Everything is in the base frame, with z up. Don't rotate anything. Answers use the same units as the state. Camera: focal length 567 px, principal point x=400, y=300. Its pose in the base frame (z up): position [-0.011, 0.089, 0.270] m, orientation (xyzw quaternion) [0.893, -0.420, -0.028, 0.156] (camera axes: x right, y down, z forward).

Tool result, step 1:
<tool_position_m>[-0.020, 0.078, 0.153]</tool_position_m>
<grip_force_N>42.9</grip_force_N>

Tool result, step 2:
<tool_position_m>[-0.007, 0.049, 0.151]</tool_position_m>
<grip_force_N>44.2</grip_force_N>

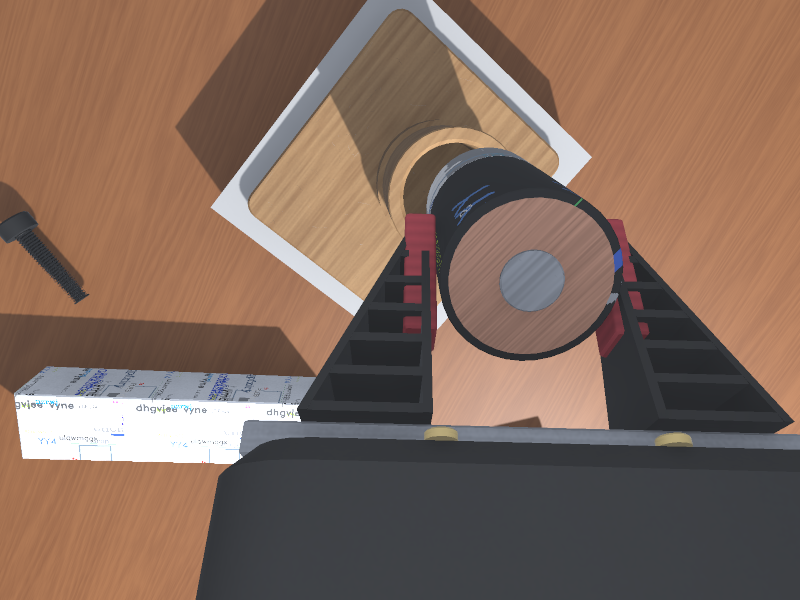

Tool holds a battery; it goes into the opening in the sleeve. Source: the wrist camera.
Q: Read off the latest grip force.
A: 44.2 N

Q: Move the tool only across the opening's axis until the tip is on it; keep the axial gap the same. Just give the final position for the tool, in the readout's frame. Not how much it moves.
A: [-0.010, 0.050, 0.151]

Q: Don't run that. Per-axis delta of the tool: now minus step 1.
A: [0.013, -0.029, -0.002]
